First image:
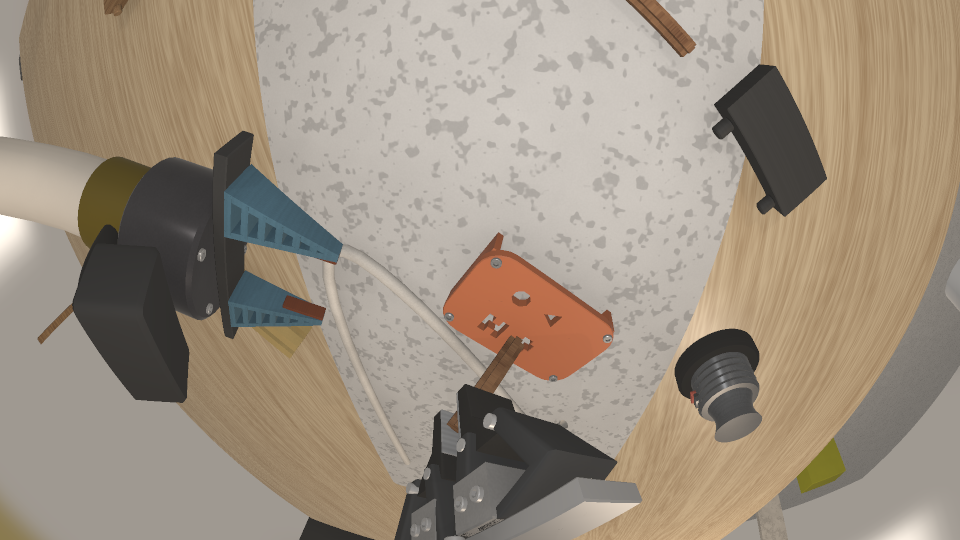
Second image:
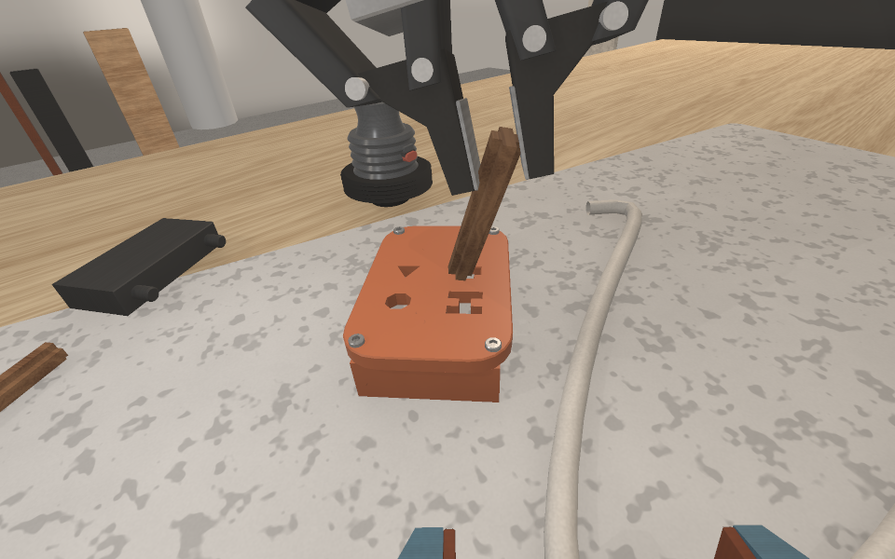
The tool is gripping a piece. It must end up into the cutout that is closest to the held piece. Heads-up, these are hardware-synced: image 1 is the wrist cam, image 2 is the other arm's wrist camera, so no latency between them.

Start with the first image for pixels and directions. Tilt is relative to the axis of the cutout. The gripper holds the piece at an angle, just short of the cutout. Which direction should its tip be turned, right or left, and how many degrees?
Left, 21 degrees
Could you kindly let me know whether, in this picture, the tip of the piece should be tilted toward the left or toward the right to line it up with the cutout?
The tip should be tilted toward the left.
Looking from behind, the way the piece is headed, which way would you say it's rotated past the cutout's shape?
Counterclockwise.
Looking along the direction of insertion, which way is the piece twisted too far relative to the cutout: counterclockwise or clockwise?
counterclockwise
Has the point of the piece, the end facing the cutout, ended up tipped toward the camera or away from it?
Toward the camera
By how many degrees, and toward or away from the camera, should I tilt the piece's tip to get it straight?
6 degrees, away from the camera.
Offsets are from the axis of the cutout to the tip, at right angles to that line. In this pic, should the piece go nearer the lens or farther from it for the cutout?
Farther
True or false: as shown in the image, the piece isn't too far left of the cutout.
False
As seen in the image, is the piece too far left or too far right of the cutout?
Too far left
